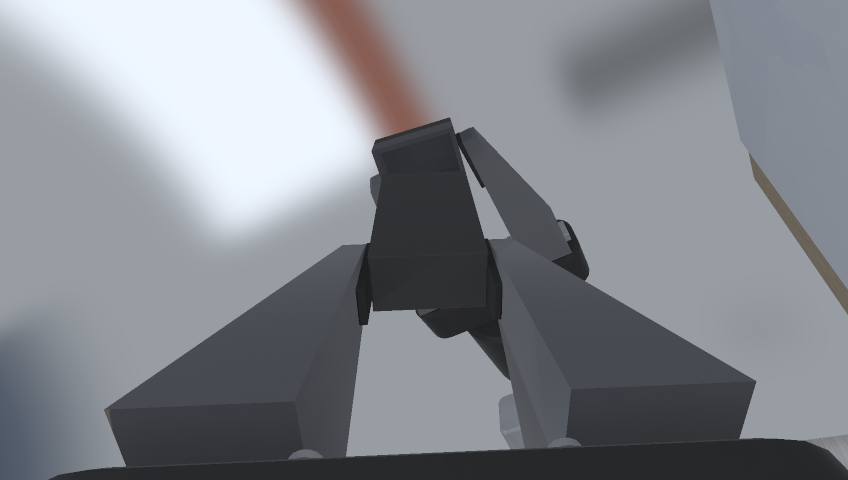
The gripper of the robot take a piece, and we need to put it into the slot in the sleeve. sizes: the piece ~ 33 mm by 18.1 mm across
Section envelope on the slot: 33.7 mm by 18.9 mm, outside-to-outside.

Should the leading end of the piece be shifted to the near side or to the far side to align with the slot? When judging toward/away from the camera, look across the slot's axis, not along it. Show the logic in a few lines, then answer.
Tip at (424, 193), slot at (419, 163)
Gap along the axis ≈ 27.0 mm
Pushed straight in, it lands at (424, 174)
Its miss has a component of 11.0 px to the far side
Scale that way ≈ 2.13 px/mm
Offset = 11.0 / 2.13 = 5.2 mm
So: near side
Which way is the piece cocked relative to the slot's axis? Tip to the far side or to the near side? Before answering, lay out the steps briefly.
If it were straight, the piece would be seen about 19° from end-on
It's seen about 22° from end-on
Its back end leans 22 - 19 = 3° to the far side, so its tip points to the near side
So: near side
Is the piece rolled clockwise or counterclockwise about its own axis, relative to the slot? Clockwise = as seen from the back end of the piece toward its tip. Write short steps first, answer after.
Across its tip, its midline runs from (384, 195) to (465, 191)
Matched to the slot, that would run from (386, 204) to (463, 182)
So it's rolled about 15° clockwise
So: clockwise
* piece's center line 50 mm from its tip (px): (427, 252)
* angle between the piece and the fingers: 3°
